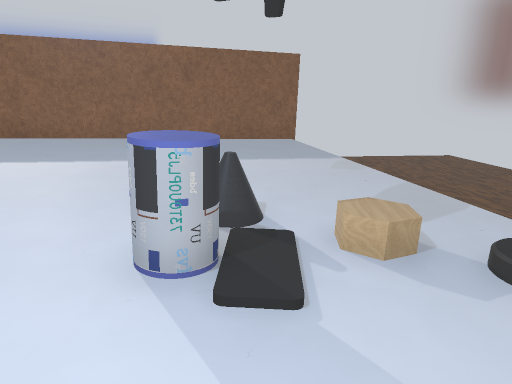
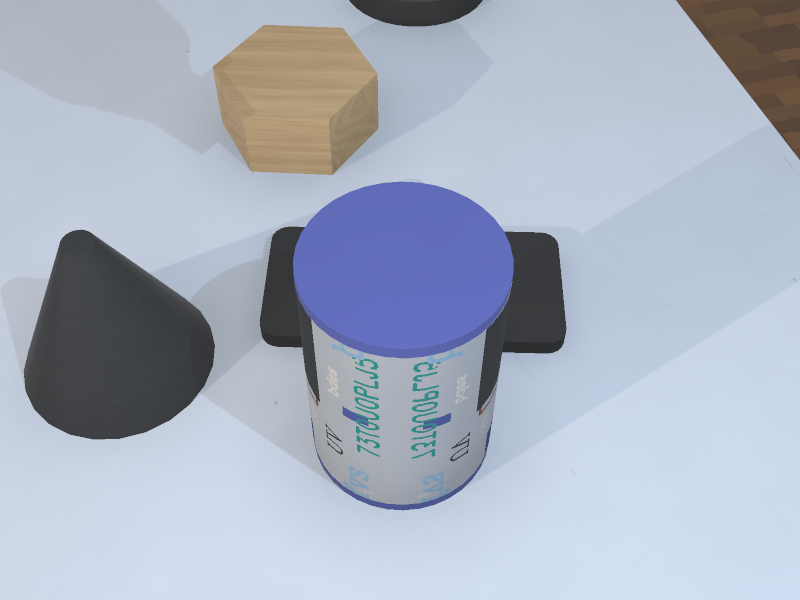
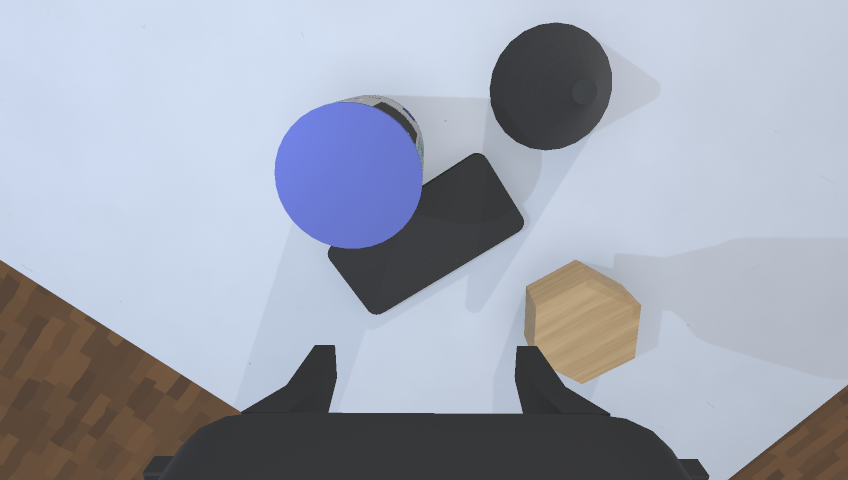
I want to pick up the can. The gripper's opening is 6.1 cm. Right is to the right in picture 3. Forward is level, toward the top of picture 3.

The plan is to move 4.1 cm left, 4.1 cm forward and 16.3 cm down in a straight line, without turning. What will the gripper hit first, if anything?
The can
